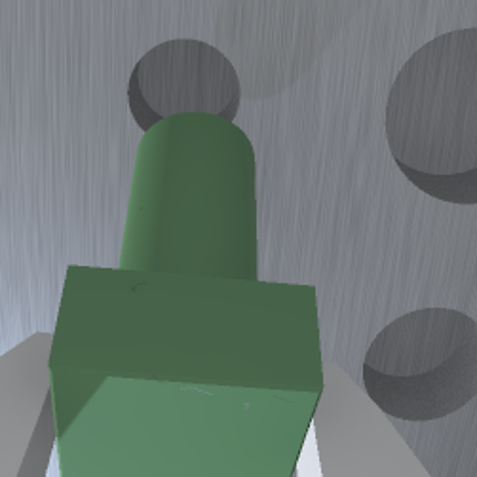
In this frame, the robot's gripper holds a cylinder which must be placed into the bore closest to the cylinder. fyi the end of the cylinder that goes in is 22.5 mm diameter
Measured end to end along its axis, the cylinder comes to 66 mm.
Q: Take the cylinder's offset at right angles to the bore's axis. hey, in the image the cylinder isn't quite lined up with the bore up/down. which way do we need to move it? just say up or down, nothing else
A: up

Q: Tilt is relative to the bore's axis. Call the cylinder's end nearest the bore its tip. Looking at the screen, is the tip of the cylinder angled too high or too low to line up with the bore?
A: Too high

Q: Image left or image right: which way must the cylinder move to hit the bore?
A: Image left

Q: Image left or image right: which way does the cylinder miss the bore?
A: Image right

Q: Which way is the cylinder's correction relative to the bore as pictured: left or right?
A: Left
